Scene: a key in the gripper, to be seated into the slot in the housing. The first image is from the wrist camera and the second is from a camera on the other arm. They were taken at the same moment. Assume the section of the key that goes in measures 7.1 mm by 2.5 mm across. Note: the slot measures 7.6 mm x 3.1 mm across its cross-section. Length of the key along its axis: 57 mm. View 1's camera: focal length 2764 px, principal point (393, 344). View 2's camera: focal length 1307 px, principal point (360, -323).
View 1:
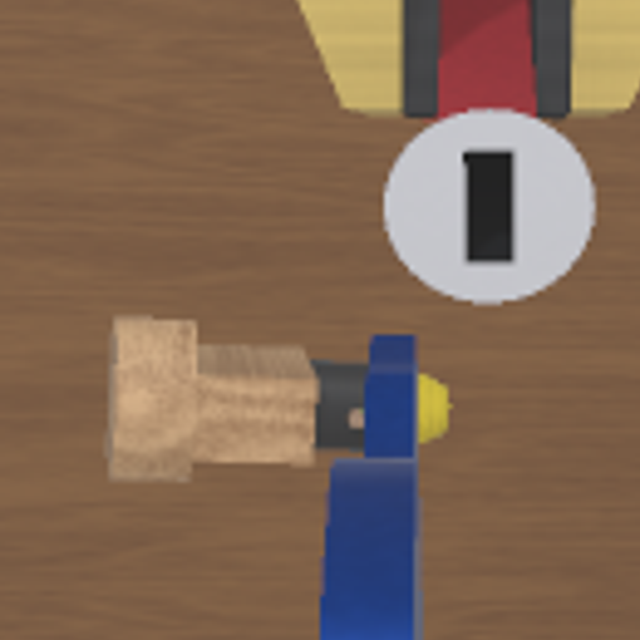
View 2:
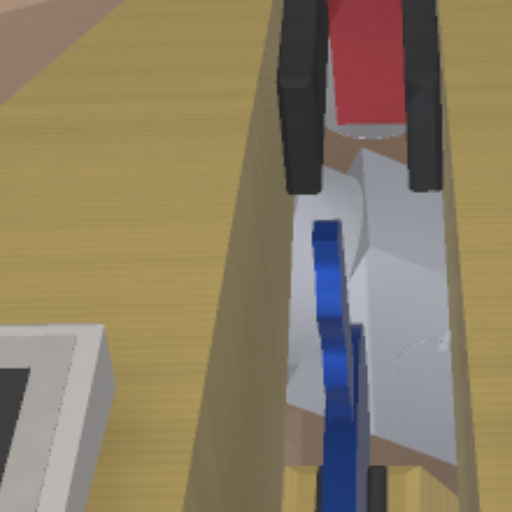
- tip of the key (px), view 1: (394, 351)
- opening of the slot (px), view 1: (489, 207)
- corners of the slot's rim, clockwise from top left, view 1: (463, 151), (513, 150), (514, 262), (465, 263)
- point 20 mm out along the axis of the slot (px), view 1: (494, 351)
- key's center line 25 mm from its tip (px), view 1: (386, 591)
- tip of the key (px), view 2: (325, 231)
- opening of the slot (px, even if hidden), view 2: (373, 80)
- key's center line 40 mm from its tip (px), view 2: (347, 456)
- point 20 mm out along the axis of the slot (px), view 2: (382, 224)
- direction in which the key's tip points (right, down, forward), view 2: [-0.05, -0.86, -0.51]
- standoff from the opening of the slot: 20.5 mm
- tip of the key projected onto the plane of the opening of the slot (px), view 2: (311, 84)
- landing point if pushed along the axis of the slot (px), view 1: (399, 204)

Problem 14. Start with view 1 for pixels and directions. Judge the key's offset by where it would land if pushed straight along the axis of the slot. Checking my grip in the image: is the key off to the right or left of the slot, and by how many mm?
Left, 5.6 mm

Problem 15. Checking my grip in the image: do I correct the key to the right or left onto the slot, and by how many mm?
Right, 5.6 mm

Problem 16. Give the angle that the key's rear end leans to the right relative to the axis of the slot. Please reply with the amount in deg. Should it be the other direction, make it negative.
0.0

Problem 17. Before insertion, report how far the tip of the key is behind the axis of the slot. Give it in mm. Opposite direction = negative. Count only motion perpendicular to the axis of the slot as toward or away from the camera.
-0.2
